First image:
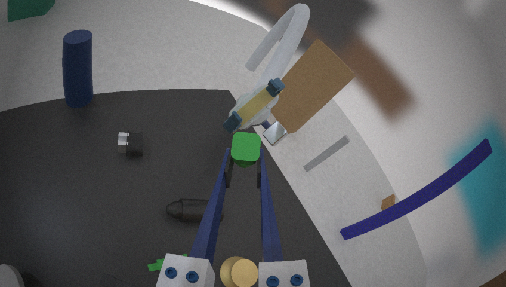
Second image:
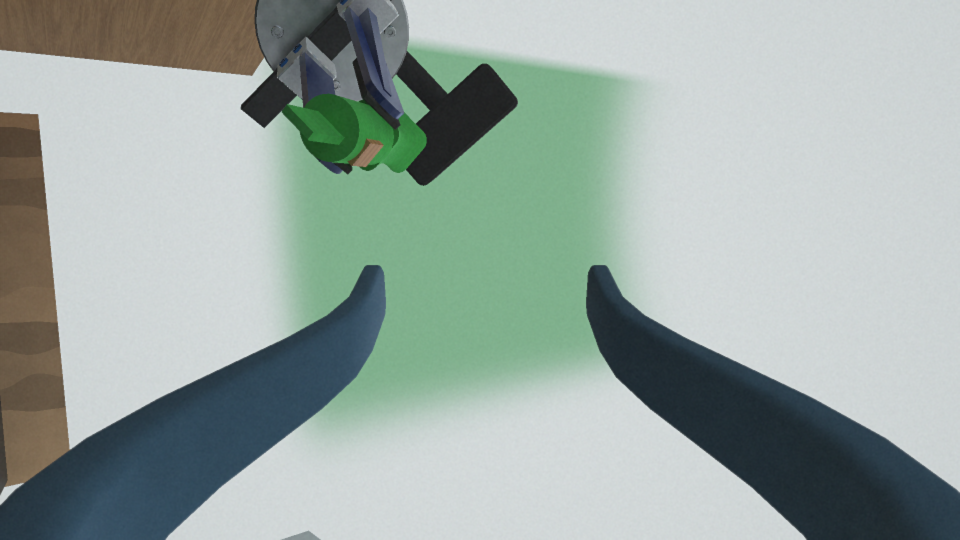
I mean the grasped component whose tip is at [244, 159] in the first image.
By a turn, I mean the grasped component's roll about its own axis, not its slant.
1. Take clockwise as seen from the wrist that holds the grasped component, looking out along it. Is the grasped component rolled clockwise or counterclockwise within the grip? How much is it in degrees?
Clockwise, 6°
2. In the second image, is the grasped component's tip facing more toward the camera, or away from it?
Toward
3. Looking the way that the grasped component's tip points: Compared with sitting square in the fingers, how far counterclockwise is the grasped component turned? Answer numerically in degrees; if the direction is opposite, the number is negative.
-6
